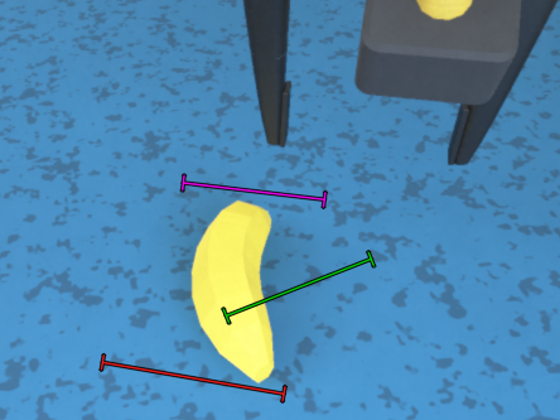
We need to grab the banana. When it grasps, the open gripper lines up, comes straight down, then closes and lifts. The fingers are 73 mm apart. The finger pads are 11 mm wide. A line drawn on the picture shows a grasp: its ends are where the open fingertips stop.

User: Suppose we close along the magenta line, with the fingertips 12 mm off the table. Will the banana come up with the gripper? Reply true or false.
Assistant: false
